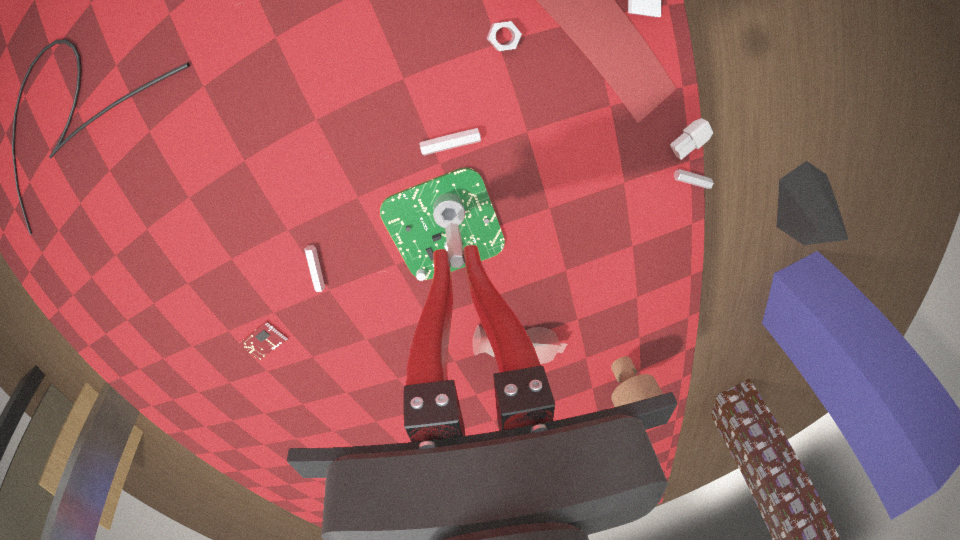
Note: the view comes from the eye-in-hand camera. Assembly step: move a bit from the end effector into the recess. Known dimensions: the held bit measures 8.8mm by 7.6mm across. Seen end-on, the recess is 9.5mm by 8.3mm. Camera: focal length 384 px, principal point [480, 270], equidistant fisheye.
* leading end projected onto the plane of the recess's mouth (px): [451, 219]

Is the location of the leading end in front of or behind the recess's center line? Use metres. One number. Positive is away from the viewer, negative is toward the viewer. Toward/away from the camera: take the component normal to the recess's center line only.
0.004

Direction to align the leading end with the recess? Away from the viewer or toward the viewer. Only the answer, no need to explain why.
toward

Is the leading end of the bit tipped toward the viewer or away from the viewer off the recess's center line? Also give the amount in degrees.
0 degrees
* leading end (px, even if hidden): [452, 228]
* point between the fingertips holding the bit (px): [456, 257]
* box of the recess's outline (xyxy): [442, 208, 456, 221]
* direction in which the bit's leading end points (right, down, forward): [-0.12, -0.58, 0.81]
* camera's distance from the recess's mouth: 23.9 cm
